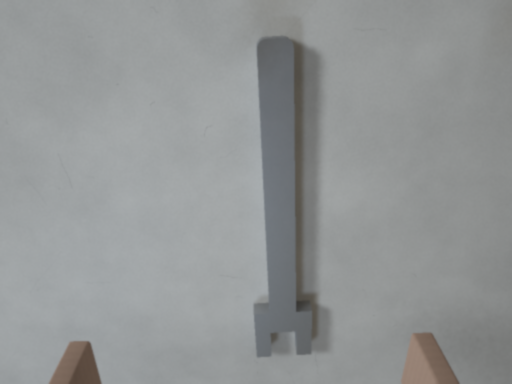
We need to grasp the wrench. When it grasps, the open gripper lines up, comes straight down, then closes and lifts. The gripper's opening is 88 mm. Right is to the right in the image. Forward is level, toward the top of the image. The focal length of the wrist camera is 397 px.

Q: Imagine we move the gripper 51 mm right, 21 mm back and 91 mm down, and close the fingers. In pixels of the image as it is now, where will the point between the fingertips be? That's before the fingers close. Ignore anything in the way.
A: (349, 241)

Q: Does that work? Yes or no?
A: No

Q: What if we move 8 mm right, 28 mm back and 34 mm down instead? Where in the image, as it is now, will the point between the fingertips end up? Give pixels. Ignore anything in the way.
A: (271, 340)

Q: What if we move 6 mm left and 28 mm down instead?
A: (234, 296)

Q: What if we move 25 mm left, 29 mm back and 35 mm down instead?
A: (188, 341)

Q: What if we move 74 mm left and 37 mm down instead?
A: (49, 282)
